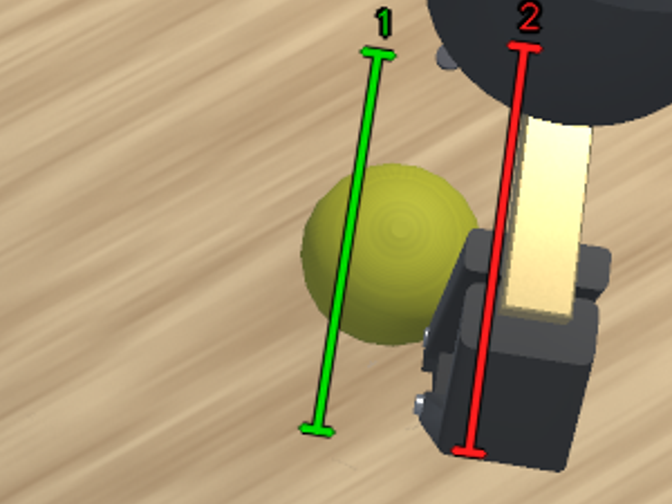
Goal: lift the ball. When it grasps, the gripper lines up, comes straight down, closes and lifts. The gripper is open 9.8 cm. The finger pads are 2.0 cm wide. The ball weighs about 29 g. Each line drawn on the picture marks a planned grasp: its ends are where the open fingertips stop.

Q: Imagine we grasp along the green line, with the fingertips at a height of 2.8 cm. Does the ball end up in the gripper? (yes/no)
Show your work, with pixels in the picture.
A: Open fingertips: [316, 430] and [378, 53]
Way in: clear.
The fingers overlap it by 1.8 cm from their tips.
Width at the pads: 4.2 cm
Once gripped, the pads press on it about 10° from head-on.
Weight: about 29 g
Center of mass: [391, 255], 1.1 cm horizontally from the middle of where it's gripped
The pads can hold that.
Answer: yes
